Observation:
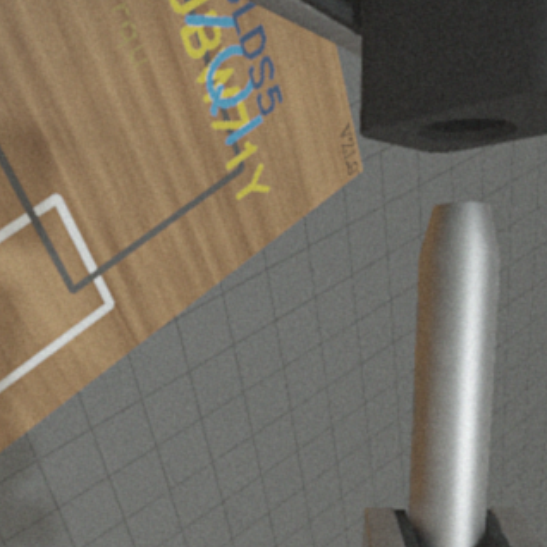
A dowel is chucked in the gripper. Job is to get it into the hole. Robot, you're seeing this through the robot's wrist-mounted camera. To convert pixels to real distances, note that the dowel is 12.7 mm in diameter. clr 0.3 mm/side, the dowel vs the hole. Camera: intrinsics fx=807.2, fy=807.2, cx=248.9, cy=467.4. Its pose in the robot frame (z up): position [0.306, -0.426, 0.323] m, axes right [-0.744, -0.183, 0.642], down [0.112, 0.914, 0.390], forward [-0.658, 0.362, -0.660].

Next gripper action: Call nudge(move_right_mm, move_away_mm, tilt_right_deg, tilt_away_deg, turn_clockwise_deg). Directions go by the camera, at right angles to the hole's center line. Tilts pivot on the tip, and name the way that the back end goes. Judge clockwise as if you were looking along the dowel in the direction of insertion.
nudge(0.0, 0.0, 0, 1, 0)
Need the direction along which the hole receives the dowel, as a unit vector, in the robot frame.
[0.00, -0.96, -0.27]
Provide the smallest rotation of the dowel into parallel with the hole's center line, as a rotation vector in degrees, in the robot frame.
[0, 0, 1]
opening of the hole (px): (464,131)
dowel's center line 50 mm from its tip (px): (446,514)
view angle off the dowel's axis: 81.4 degrees
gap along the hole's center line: 11 mm
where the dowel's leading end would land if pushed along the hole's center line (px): (464,131)
